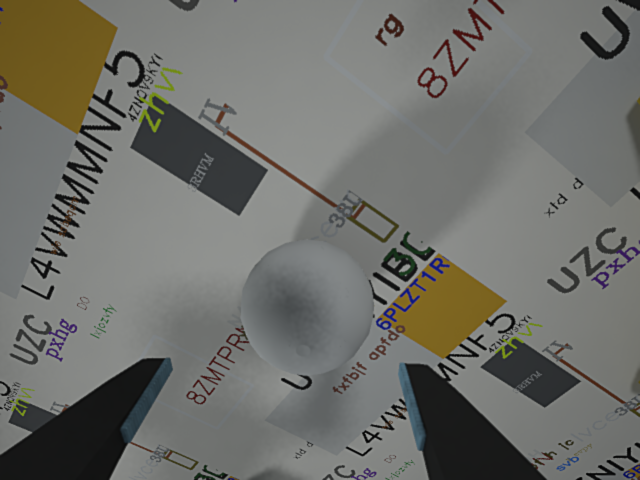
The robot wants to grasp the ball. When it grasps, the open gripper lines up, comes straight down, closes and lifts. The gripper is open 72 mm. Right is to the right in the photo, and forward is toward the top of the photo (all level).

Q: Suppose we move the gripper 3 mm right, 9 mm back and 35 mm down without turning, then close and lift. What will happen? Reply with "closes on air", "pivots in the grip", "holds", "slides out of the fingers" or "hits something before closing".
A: holds
